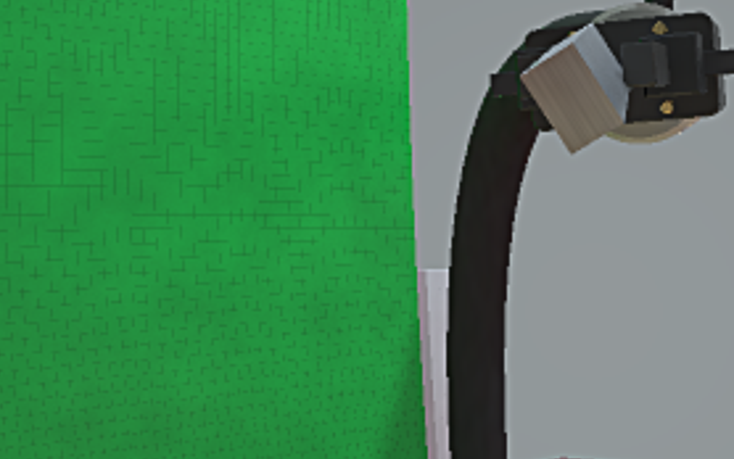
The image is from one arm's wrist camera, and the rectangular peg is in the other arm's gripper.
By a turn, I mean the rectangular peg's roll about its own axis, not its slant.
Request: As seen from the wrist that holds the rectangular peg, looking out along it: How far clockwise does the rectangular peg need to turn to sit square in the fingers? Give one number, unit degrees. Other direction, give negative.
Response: -26
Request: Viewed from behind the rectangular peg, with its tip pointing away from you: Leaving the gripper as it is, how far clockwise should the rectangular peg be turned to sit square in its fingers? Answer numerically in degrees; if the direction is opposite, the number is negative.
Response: -26
